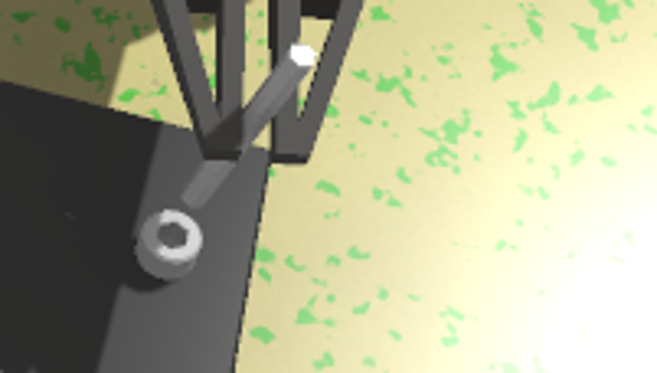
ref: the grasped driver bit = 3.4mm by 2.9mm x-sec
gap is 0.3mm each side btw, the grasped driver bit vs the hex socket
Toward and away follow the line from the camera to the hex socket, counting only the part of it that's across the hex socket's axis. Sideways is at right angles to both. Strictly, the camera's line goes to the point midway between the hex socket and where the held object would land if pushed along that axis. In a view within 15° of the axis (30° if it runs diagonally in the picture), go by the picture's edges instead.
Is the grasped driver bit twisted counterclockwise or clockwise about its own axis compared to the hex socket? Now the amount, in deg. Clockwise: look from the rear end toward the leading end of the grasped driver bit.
Unclear from this view: probably between 13.0° clockwise and 21.0° counterclockwise. A closer look or another angle would help.

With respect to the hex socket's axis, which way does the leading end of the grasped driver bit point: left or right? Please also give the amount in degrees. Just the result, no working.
Left, 8.4°

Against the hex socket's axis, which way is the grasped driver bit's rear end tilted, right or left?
Right

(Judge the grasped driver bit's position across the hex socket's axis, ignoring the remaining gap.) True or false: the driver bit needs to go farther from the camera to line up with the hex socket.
False

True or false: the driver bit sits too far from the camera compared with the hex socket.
True
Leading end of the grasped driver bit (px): (192, 197)
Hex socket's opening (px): (172, 234)
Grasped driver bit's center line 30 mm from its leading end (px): (284, 78)
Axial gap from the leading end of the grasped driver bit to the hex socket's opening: 0.54 cm
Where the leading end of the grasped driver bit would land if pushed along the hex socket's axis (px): (184, 218)
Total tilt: 8.4°
